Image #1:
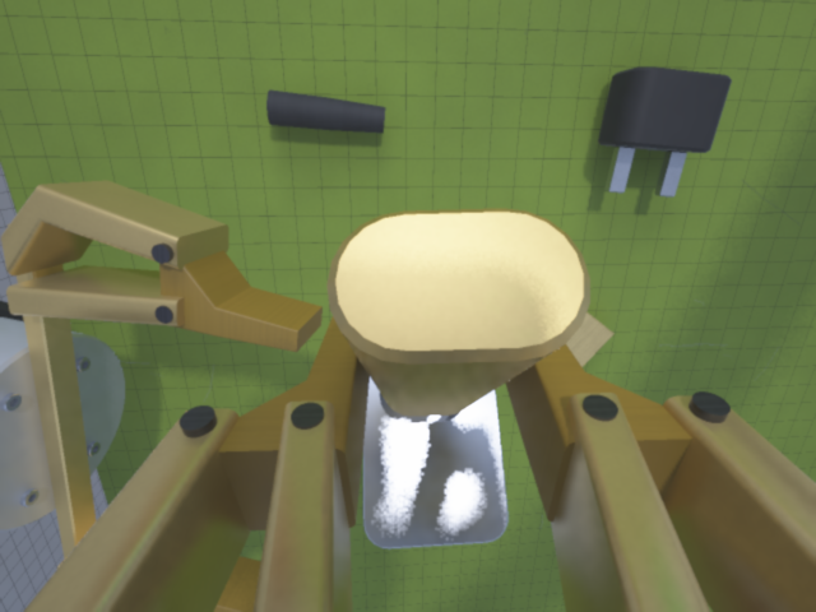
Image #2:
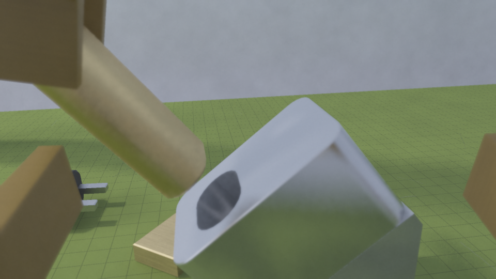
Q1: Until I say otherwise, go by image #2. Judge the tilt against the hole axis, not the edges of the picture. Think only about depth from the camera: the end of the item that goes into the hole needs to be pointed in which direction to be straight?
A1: Toward the camera
